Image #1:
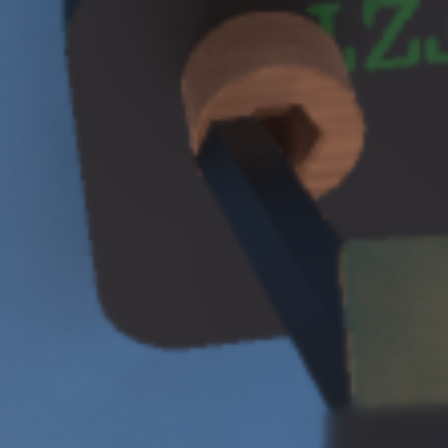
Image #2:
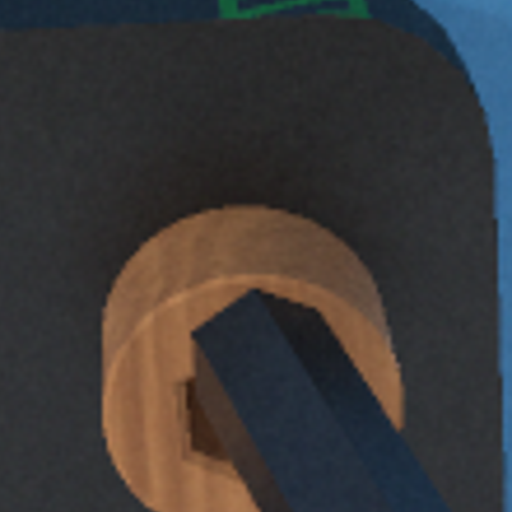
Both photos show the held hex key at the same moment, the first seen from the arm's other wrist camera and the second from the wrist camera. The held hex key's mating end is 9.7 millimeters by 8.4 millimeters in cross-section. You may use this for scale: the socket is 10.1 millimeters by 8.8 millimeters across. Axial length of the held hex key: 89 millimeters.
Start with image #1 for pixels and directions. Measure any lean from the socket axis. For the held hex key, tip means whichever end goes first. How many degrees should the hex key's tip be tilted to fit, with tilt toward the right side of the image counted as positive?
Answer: 8°
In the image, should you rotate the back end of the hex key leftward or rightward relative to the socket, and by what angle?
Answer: Leftward, 8°
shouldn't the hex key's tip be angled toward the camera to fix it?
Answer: yes
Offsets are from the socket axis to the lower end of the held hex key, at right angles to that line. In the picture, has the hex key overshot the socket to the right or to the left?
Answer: It has overshot to the left.
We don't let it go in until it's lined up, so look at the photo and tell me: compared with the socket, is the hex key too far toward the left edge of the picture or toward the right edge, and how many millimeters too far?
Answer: Toward the left edge, 5.2 mm
